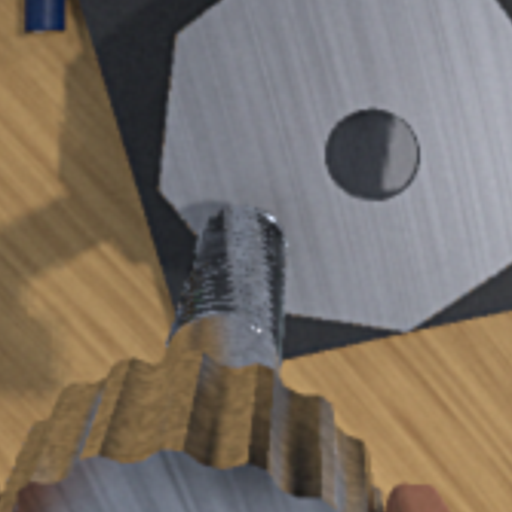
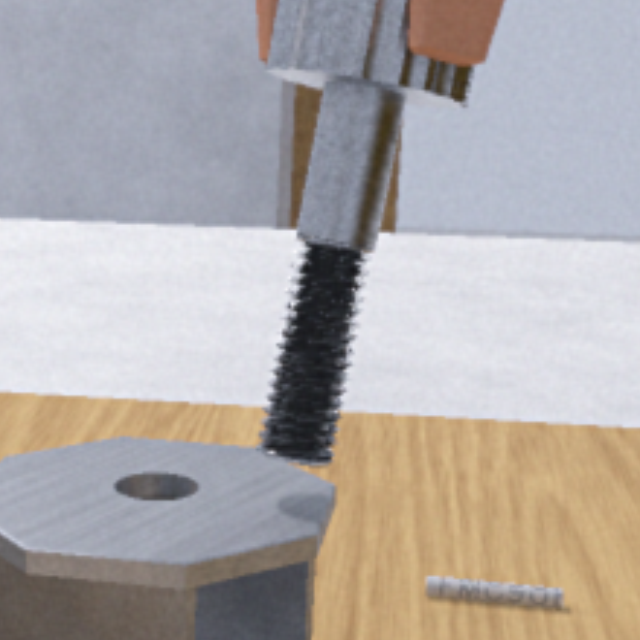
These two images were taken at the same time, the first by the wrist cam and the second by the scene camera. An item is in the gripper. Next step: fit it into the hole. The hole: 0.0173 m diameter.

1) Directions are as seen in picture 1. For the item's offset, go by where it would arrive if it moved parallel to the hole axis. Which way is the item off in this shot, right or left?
It's off to the left.
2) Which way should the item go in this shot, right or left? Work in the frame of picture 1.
It should go right.
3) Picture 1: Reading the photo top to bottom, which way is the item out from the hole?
Toward the bottom
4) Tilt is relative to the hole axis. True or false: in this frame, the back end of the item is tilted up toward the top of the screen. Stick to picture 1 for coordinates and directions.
False
